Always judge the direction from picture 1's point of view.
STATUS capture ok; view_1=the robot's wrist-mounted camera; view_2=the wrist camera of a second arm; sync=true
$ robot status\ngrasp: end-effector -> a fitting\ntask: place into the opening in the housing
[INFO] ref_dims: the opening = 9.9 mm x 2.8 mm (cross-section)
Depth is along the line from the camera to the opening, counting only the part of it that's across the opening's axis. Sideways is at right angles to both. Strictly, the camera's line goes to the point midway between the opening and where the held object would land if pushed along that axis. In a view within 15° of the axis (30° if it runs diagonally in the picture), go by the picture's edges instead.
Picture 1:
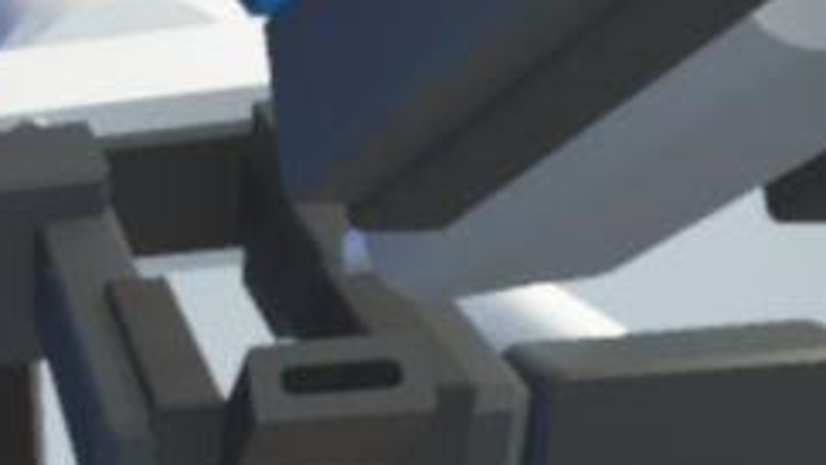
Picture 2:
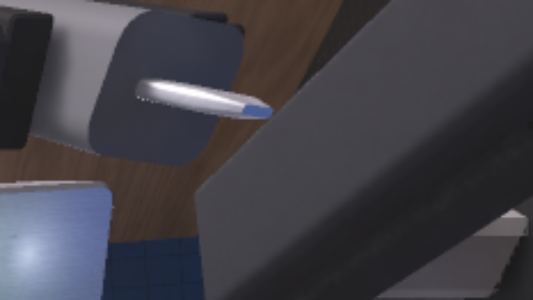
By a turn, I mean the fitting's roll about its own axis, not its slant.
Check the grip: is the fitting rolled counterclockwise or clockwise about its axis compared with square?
counterclockwise

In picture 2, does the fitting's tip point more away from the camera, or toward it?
toward

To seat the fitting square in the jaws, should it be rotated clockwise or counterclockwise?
clockwise
